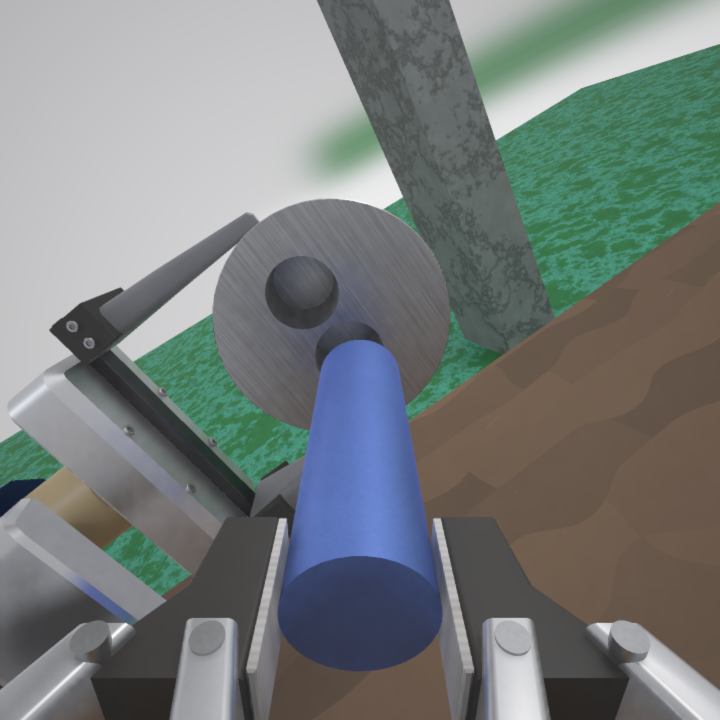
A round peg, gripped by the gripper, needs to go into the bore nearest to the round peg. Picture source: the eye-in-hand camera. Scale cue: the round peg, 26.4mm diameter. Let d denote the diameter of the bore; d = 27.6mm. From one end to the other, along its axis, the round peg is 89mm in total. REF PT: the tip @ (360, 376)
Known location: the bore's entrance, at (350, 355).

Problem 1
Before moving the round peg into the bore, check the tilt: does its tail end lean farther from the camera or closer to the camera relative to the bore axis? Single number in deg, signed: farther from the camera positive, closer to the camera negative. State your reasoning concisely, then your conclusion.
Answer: If it were straight, the round peg would be seen about 20° from end-on
It's seen about 26° from end-on
Its tail end leans 26 - 20 = 6° farther from the camera, so its tip points closer to the camera
Answer: 6

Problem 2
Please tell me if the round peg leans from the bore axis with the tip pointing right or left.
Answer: right

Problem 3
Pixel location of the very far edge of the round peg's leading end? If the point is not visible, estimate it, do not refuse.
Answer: (370, 409)

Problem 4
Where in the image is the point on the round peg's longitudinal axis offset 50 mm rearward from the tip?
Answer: (360, 468)

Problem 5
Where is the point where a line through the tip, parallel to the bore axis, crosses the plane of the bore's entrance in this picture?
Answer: (352, 352)

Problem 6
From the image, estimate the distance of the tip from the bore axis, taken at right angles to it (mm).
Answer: 1.3 mm
